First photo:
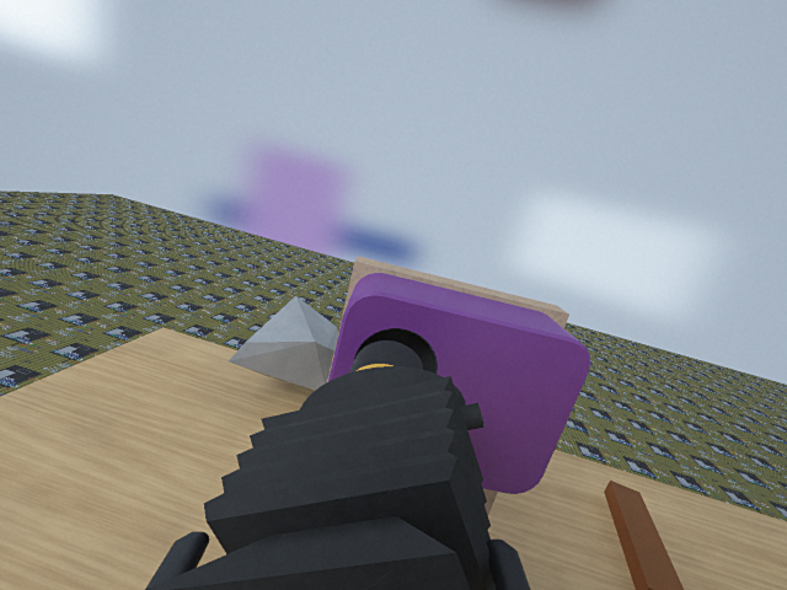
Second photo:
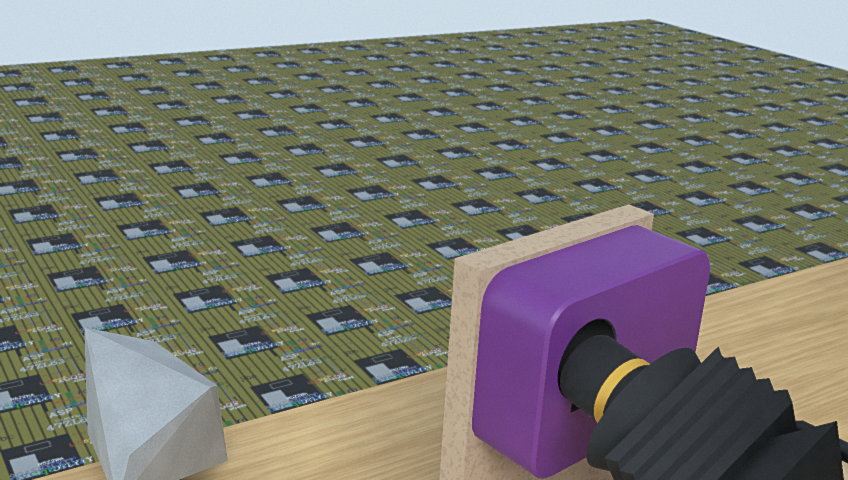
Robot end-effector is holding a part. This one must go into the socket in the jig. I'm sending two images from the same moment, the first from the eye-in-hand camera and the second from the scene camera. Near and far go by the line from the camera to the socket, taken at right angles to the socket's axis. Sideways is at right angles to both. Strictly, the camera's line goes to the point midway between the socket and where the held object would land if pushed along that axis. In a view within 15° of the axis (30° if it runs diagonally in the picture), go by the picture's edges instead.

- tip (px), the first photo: (388, 371)
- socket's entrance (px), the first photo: (395, 367)
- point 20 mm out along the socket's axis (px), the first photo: (395, 401)
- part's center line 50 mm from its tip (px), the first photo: (359, 506)
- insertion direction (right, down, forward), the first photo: [0.00, -0.27, 0.96]
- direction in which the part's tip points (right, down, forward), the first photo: [0.10, -0.33, 0.94]
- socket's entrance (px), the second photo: (587, 359)
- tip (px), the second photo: (586, 366)
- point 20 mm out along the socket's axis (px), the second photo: (639, 387)
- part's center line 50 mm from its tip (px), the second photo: (714, 459)
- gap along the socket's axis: 0.15 cm
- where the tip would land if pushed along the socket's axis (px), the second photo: (583, 364)
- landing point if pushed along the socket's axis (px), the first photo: (388, 369)
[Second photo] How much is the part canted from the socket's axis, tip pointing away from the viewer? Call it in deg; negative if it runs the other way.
+1
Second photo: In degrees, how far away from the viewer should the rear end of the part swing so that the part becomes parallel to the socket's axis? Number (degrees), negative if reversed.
+1
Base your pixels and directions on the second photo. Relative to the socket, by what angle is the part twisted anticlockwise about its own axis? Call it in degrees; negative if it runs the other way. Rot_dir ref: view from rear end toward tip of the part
+32
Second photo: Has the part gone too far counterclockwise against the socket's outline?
Yes
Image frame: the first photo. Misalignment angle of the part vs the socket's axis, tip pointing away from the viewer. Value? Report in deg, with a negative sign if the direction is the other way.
-4
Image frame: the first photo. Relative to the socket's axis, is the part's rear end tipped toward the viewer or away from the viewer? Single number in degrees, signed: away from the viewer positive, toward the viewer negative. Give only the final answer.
+4
